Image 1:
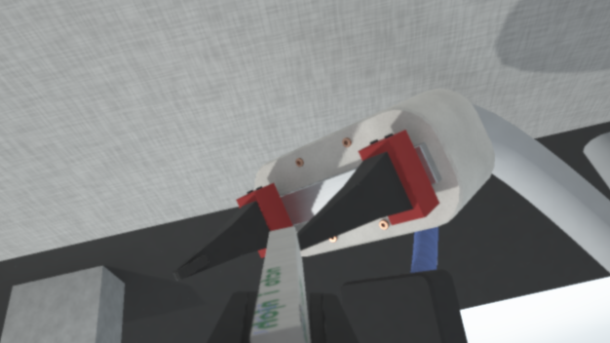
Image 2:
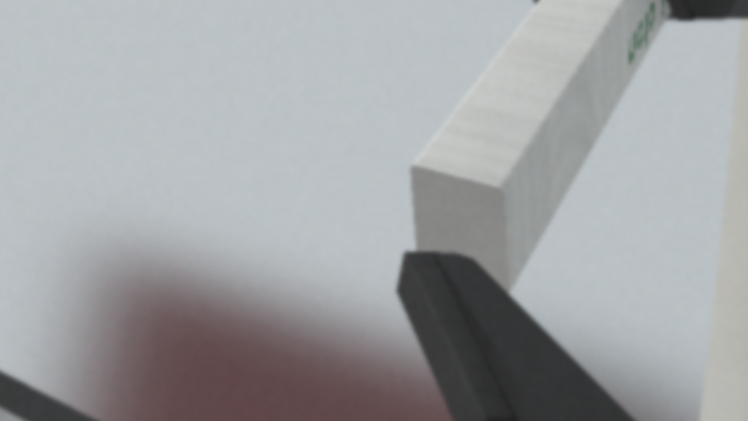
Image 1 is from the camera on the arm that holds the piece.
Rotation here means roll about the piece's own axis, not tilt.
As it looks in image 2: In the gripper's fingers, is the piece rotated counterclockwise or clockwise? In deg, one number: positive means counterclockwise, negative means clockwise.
-14
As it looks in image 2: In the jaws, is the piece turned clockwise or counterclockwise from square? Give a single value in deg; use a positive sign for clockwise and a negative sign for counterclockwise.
14
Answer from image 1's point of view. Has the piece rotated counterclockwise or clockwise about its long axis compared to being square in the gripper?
counterclockwise
